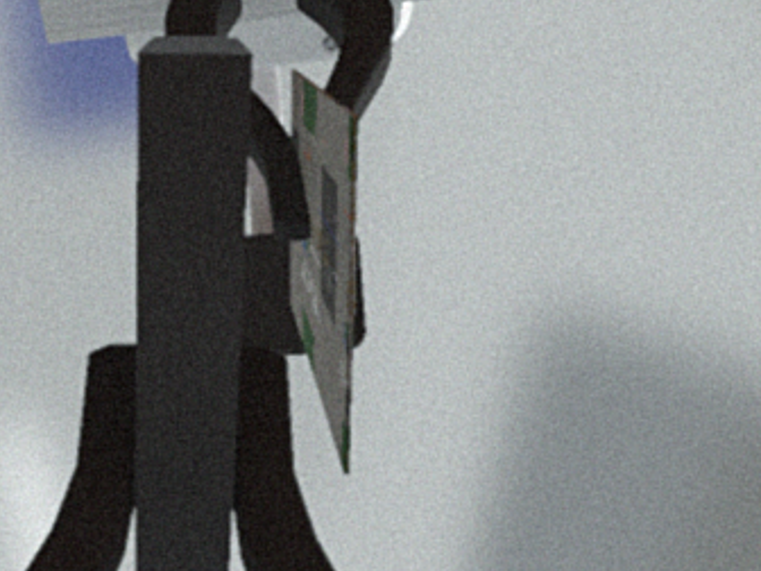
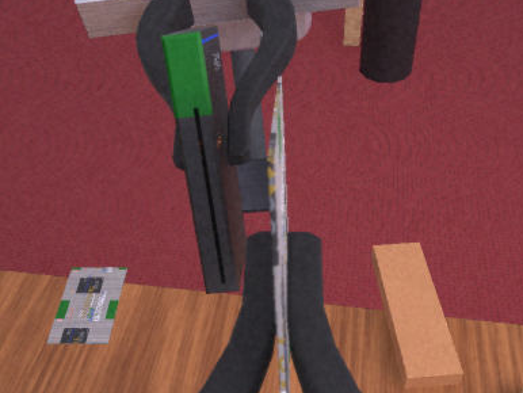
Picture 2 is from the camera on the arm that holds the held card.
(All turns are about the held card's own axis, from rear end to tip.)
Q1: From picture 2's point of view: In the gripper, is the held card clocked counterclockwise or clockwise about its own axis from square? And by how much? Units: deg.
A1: 3° counterclockwise
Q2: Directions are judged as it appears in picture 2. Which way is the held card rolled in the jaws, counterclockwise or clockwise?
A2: counterclockwise
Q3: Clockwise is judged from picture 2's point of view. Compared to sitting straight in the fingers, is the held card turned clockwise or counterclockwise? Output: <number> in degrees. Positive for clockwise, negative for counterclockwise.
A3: -3
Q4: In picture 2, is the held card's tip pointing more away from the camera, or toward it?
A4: away
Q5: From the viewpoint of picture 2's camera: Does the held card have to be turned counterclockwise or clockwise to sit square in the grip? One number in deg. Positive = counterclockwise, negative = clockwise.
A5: -3
